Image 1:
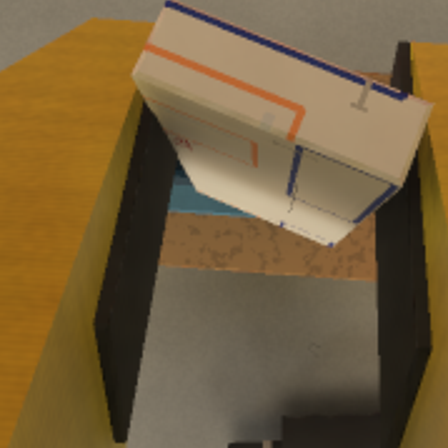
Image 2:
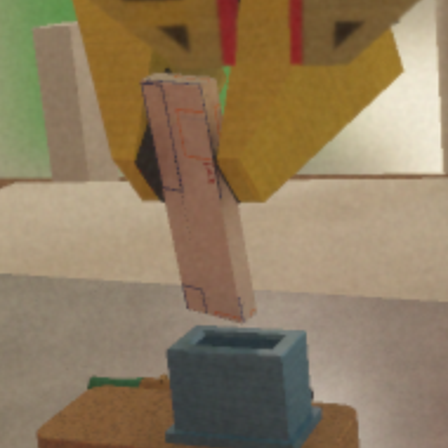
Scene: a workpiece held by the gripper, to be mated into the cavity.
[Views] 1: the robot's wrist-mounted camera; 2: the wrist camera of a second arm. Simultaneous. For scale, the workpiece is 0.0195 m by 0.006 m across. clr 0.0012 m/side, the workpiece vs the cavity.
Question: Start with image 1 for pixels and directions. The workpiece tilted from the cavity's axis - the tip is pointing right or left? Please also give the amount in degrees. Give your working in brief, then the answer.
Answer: Tip at [272, 199]
50 mm back along its center line: [278, 129]
If it were straight, that would be at [269, 242]
The difference has a component of 9.6 px right
At about 12.29 px/mm, that's 9.6 / 12.29 = 0.8 mm
Its tail end leans asin(0.8 / 50) = 1° that way, so its tip points left
=> 1° left

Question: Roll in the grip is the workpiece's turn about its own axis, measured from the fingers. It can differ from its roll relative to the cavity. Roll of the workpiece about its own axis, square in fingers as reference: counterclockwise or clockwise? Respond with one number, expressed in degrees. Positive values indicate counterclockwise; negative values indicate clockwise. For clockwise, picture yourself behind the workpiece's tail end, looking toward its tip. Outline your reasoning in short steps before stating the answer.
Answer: Across its tip, its midline runs from [206, 171] to [339, 226]
Square in the fingers, that would run from [200, 193] to [344, 204]
So it's rolled about 18° clockwise
=> -18

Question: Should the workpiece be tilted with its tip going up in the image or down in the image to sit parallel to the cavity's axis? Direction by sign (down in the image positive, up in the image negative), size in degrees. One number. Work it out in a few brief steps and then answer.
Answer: Tip at [272, 199]
50 mm back along its center line: [278, 129]
If it were straight, that would be at [269, 242]
The difference has a component of 112.6 px up in the image
At about 12.35 px/mm, that's 112.6 / 12.35 = 9.1 mm
Its tail end leans asin(9.1 / 50) = 10° that way, so its tip points down in the image
=> -10

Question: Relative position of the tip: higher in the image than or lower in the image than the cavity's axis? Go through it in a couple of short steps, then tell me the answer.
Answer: Tip at [272, 199], cavity at [232, 151]
Gap along the axis ≈ 5.2 mm
Pushed straight in, it lands at [272, 196]
Its miss has a component of 44.9 px down in the image
Scale that way ≈ 7.09 px/mm
Offset = 44.9 / 7.09 = 6.3 mm
=> Lower

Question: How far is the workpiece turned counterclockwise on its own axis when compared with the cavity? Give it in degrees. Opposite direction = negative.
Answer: -18
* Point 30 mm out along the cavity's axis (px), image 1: [218, 156]
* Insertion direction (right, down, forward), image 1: [-0.01, 0.06, 1.00]
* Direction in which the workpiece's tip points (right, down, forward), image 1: [-0.02, 0.24, 0.97]
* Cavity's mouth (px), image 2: [236, 339]
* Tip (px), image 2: [221, 311]
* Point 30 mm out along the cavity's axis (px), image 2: [225, 227]
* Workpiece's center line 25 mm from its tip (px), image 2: [205, 226]
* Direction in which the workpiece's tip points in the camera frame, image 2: [0.14, 0.91, 0.40]
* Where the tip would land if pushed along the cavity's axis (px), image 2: [223, 330]

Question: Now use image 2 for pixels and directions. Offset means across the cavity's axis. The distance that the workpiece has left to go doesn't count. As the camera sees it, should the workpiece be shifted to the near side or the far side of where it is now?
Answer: the near side

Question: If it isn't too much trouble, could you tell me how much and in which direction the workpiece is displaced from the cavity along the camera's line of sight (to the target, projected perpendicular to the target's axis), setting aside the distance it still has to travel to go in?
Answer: 8.0 mm away from the camera
